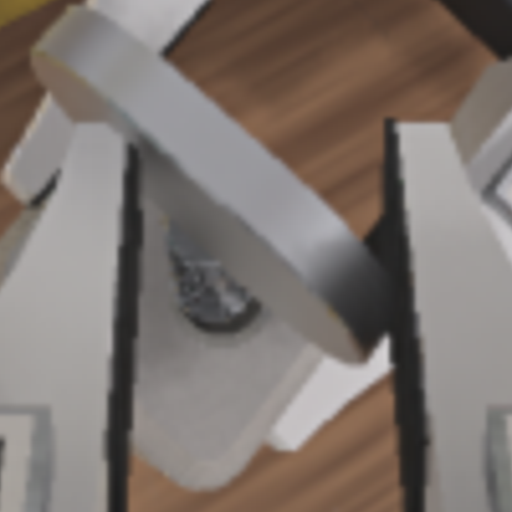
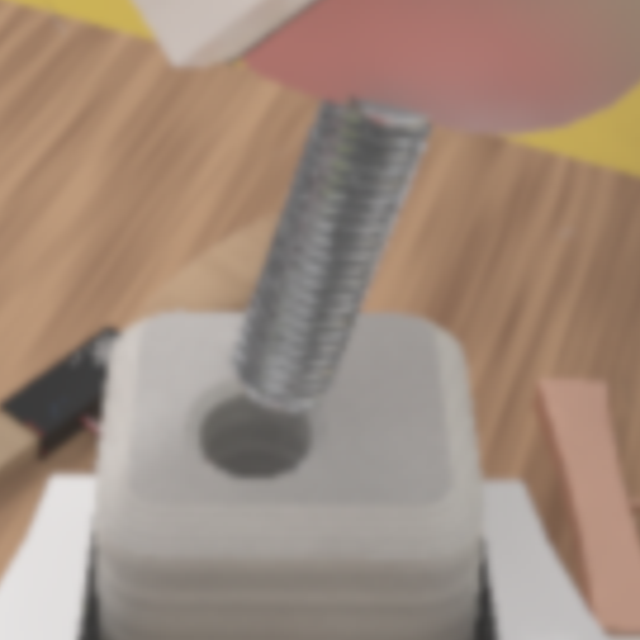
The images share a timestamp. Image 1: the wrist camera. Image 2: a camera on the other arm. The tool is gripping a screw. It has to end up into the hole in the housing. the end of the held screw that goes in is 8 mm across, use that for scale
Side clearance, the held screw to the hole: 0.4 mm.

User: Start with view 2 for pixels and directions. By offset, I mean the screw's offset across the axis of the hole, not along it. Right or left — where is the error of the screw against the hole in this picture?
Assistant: Right

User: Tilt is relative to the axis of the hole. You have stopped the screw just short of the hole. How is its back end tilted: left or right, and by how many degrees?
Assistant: Right, 15°
